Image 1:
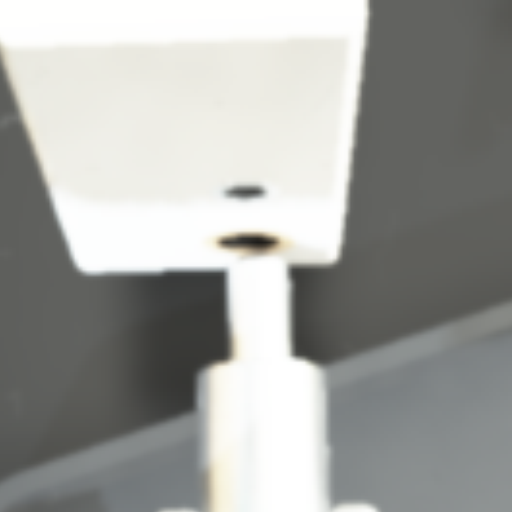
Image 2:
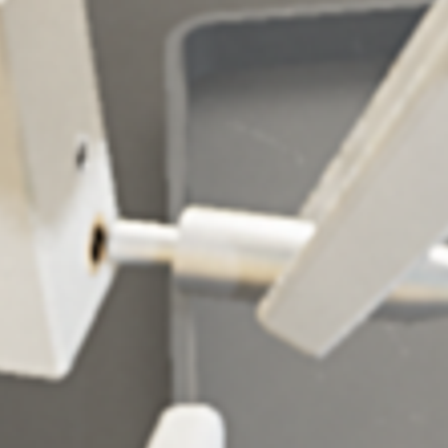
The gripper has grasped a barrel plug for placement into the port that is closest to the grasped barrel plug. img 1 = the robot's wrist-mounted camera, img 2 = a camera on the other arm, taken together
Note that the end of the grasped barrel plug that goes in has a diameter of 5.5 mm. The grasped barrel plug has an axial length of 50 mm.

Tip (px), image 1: [257, 258]
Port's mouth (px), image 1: [247, 241]
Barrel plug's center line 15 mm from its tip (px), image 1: [262, 417]
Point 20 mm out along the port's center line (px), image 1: [254, 452]
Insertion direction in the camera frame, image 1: [-0.03, -0.99, 0.16]
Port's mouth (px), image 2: [96, 244]
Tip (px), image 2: [110, 241]
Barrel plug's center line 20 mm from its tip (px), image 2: [251, 259]
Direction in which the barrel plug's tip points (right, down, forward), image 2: [-0.97, -0.13, 0.19]
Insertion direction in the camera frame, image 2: [-0.97, -0.13, 0.19]
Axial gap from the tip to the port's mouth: 1.7 mm
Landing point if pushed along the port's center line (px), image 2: [98, 240]
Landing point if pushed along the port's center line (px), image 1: [257, 241]

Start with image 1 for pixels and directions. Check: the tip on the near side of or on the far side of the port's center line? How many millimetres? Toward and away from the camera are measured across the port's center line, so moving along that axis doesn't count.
0.0 mm

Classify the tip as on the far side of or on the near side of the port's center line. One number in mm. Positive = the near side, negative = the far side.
0.0

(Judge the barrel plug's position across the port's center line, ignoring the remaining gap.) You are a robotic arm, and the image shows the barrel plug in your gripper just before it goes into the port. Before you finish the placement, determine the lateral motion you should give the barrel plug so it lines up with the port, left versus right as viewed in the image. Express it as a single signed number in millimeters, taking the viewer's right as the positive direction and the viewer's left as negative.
-0.9 mm

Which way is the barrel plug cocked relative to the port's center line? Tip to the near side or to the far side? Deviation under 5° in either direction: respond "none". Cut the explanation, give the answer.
none

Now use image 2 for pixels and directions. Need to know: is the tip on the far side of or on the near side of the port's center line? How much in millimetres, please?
0.6 mm to the far side

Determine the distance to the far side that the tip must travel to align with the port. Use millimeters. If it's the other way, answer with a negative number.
-0.6
